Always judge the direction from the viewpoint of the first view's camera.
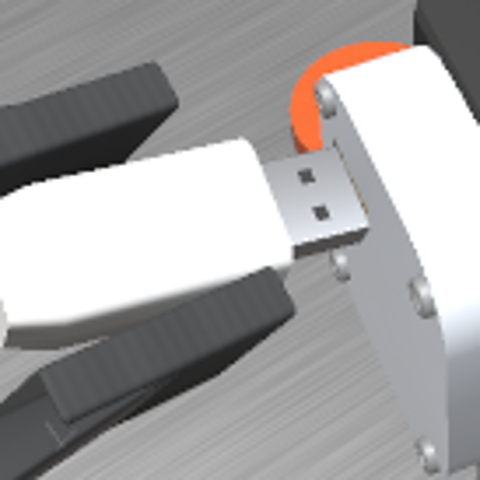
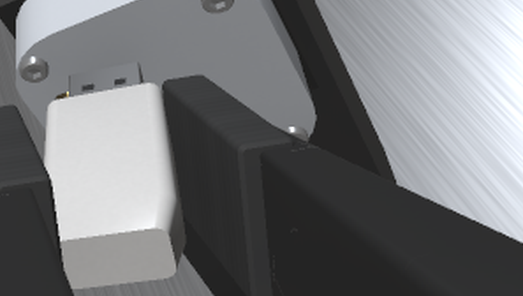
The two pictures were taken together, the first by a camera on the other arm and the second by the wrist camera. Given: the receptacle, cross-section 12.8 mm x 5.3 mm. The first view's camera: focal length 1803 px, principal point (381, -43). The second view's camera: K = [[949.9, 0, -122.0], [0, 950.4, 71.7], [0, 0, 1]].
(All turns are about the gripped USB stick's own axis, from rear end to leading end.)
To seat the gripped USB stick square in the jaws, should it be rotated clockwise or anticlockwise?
Clockwise
